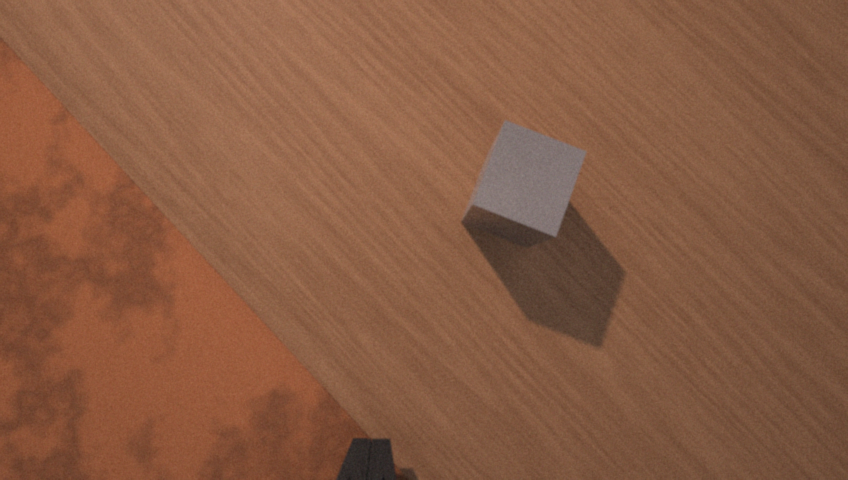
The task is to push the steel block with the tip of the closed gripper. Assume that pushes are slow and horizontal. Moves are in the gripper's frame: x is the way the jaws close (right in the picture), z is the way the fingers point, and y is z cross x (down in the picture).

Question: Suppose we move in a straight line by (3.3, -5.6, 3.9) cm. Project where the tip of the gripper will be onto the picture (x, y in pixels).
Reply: (502, 187)

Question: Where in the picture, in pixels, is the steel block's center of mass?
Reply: (517, 190)

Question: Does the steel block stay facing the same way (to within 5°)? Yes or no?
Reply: No
